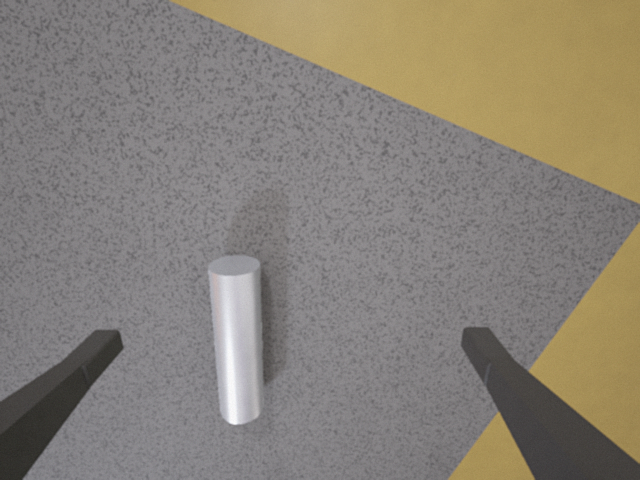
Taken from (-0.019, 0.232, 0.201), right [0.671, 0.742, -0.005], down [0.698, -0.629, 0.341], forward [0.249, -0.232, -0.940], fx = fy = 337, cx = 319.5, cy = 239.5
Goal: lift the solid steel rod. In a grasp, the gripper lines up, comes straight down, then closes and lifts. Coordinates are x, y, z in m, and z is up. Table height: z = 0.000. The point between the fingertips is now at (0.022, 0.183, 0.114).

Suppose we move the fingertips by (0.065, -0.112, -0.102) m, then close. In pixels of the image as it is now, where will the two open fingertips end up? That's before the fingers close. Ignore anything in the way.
(181, 394) and (326, 393)

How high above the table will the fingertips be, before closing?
0.012 m

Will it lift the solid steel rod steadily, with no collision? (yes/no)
no
